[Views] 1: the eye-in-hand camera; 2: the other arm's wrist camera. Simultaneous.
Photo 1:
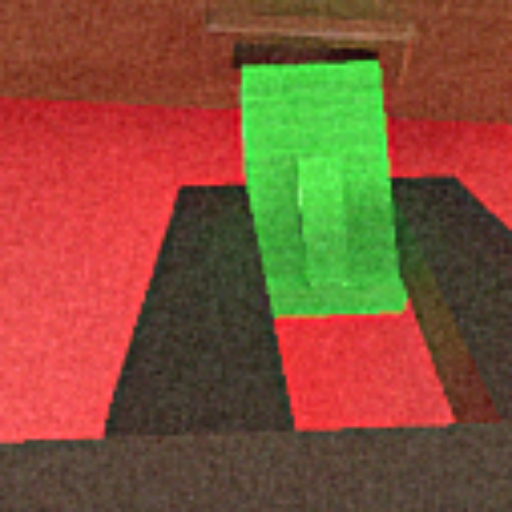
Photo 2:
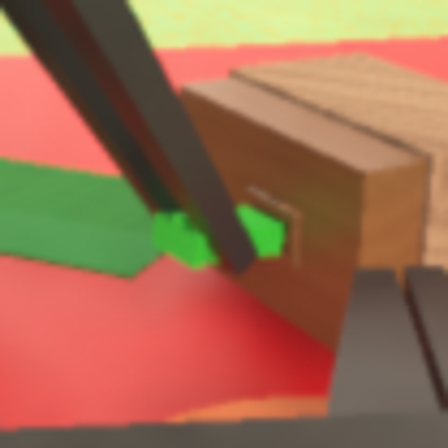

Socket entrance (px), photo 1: (304, 60)
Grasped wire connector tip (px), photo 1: (308, 76)
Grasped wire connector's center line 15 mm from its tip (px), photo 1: (321, 255)
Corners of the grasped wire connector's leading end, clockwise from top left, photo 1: (241, 64), (379, 58), (374, 88), (240, 93)
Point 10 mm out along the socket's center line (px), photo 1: (299, 182)
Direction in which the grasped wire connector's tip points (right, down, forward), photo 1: [-0.03, -0.91, 0.41]
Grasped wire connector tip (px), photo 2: (263, 229)
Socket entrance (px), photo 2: (269, 228)
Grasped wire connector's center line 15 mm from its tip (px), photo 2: (192, 238)
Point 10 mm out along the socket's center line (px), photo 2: (219, 238)
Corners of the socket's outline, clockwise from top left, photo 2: (252, 202), (287, 222), (286, 254), (252, 233)
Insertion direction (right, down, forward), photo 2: [0.84, -0.19, 0.51]
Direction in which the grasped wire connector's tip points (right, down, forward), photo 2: [0.77, -0.12, 0.63]
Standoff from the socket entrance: 1.4 mm
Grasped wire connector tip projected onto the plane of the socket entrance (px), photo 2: (270, 228)
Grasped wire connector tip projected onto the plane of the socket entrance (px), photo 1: (309, 59)
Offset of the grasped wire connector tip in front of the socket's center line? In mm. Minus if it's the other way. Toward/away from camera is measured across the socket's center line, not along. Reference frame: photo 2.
0.4
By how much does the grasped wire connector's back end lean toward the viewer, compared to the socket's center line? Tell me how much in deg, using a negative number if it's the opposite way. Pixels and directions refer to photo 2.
7.9
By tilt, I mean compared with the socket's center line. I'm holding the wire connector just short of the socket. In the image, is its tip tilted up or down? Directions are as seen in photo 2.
Down
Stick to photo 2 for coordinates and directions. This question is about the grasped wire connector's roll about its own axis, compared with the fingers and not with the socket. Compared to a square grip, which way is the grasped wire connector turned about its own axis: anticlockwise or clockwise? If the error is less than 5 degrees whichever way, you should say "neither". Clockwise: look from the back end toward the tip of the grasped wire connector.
neither
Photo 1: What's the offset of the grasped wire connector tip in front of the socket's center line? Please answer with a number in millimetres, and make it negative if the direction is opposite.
0.1
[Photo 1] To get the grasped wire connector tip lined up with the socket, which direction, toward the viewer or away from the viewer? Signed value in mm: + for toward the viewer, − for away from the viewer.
-0.1
